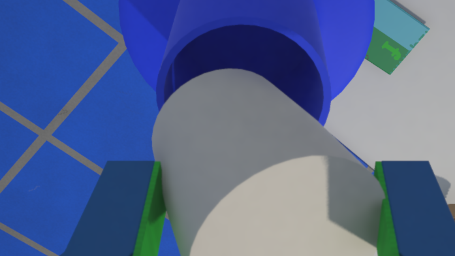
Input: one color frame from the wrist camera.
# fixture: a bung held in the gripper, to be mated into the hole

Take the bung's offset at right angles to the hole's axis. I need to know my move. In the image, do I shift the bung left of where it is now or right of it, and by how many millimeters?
Right of it, 4.0 mm
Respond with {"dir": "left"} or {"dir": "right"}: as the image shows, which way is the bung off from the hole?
{"dir": "left"}
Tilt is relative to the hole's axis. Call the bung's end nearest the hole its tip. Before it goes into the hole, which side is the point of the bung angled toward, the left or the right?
It's angled toward the left.
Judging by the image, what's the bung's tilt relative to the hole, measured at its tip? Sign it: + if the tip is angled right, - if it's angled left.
-21°
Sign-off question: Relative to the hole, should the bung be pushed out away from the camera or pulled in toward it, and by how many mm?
In toward the camera, 4.5 mm
